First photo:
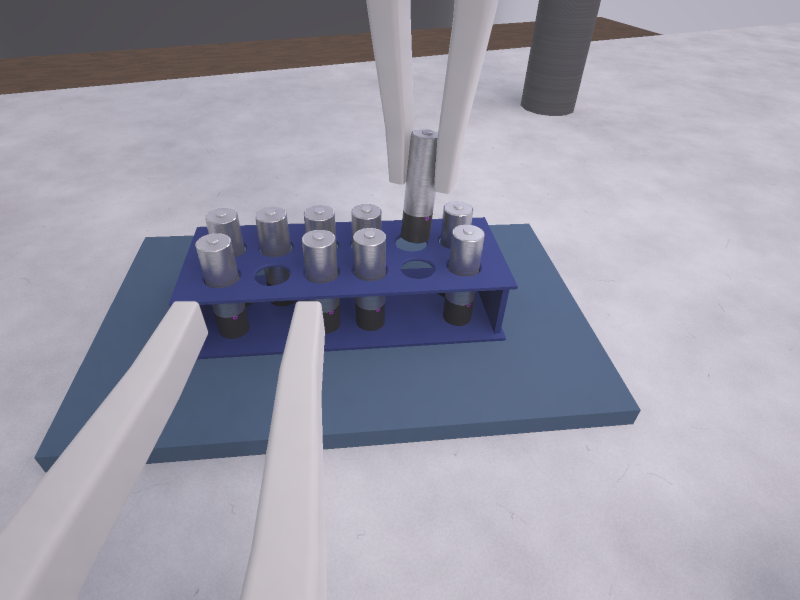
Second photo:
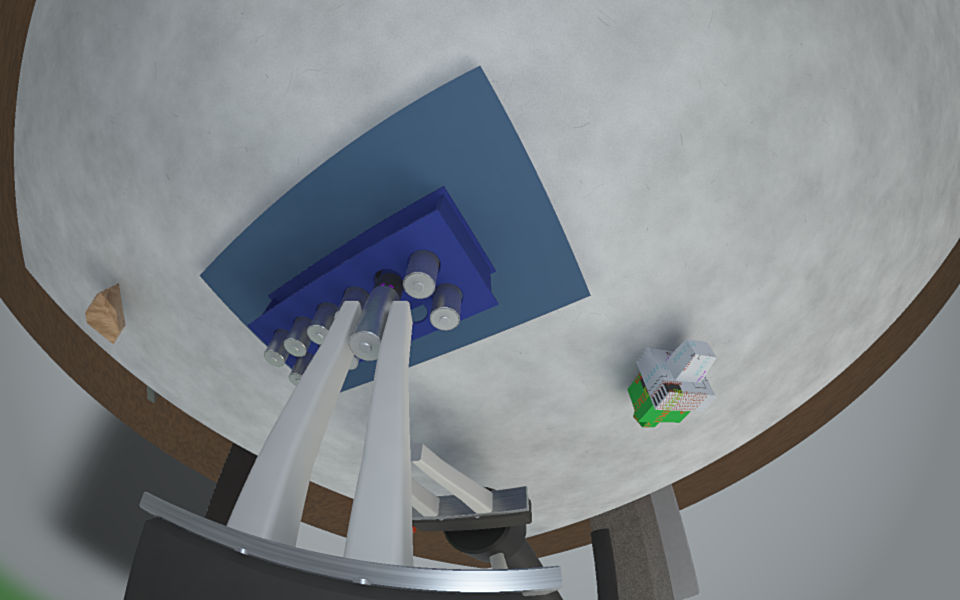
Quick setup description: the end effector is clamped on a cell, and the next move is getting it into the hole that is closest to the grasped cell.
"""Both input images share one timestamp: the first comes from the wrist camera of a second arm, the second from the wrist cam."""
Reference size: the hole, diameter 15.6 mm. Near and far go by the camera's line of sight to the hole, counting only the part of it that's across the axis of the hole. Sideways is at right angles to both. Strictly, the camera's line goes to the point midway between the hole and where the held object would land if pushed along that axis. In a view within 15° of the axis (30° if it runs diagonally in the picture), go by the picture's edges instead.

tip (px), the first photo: (415, 237)
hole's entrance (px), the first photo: (411, 241)
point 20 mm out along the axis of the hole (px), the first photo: (413, 205)
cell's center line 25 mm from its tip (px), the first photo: (420, 188)
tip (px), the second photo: (390, 285)
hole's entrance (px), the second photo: (388, 282)
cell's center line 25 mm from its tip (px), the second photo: (379, 311)
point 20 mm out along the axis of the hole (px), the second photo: (379, 307)
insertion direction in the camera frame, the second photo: [-0.01, -0.60, 0.80]
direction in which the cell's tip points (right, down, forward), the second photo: [-0.03, -0.50, 0.86]
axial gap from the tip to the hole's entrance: 2.9 mm
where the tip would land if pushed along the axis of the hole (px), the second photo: (391, 281)
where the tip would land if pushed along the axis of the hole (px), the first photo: (414, 242)
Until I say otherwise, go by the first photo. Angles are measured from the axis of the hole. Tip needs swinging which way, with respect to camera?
Away from the camera.
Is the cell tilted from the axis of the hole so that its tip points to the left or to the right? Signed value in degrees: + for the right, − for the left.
-3
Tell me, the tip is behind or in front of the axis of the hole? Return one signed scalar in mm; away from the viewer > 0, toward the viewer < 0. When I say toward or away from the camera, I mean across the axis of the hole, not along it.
-0.1
